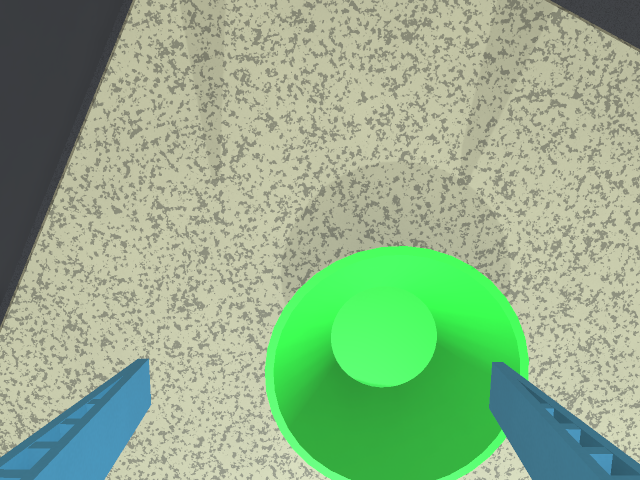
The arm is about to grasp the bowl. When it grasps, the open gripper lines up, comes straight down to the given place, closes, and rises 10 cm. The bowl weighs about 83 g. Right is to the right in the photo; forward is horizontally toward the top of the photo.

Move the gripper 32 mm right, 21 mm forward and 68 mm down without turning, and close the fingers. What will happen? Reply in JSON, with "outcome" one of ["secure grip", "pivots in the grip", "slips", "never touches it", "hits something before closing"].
{"outcome": "slips"}

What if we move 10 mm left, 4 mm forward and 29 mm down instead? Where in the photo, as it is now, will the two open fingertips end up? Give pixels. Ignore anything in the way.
(147, 334) and (435, 336)

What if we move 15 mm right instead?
(198, 382) and (539, 385)

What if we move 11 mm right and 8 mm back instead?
(188, 405) and (525, 409)

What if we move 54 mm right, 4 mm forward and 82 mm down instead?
(324, 295) and (549, 297)
